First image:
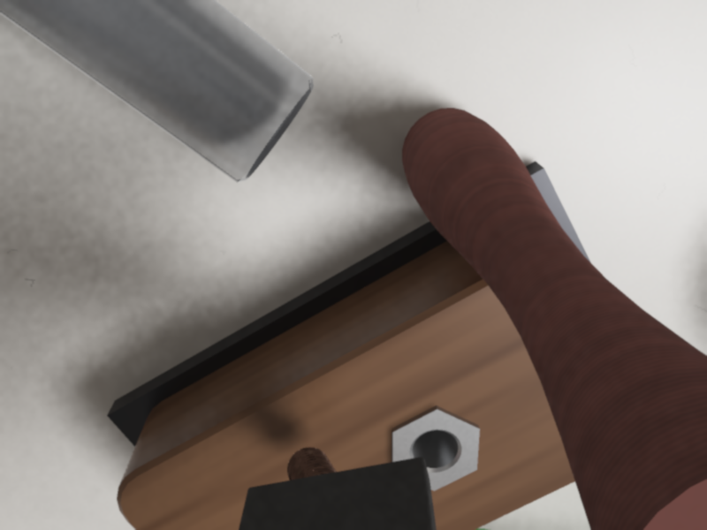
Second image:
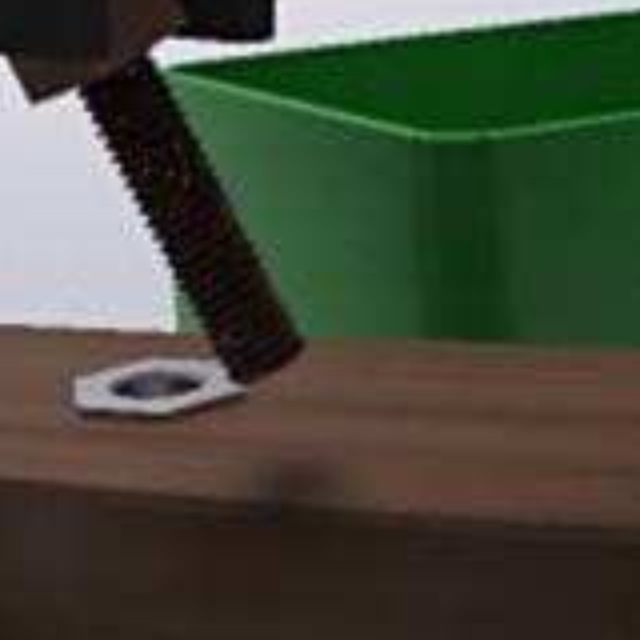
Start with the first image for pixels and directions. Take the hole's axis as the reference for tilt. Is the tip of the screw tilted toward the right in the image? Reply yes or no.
no
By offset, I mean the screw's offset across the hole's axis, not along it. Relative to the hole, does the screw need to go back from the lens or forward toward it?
Back from the lens, 5.3 mm.
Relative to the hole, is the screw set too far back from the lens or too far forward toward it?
Too far forward toward the lens, 5.3 mm.
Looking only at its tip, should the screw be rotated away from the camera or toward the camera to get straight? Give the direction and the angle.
Toward the camera, 19°
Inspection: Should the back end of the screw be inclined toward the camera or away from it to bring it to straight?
The back end should be inclined 19° away from the camera.
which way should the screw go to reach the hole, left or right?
right
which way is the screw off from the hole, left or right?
left
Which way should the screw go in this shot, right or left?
It should go right.
